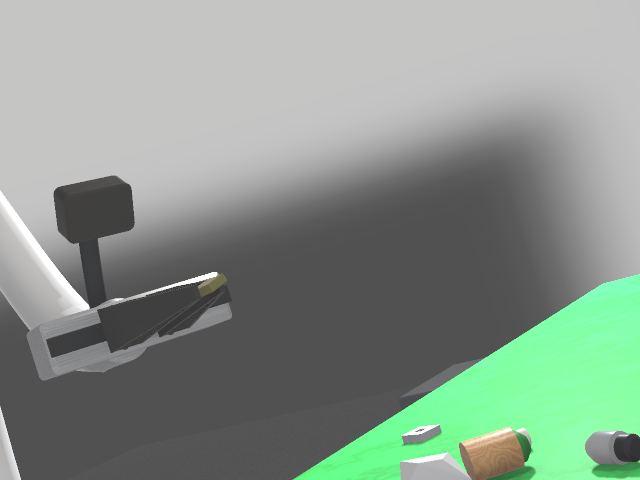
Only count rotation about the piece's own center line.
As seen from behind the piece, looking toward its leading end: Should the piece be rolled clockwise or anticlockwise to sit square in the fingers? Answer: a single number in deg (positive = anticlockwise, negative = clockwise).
19
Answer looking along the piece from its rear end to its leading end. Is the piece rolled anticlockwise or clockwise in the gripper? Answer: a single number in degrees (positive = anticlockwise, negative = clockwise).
-19
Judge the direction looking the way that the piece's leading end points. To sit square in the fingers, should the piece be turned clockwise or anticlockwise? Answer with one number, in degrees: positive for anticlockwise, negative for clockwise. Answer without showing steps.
19
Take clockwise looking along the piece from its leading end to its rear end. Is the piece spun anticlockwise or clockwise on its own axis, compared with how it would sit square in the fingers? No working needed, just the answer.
Anticlockwise
